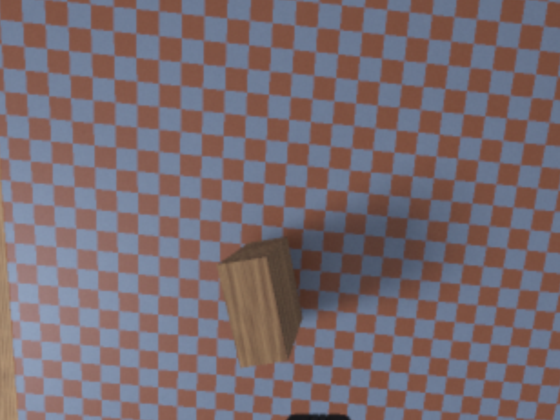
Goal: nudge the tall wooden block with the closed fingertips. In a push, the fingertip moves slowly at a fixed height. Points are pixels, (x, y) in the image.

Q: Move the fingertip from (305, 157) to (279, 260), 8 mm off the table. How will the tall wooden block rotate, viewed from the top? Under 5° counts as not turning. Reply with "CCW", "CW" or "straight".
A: straight

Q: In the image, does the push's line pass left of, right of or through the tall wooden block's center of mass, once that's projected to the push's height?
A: Through it
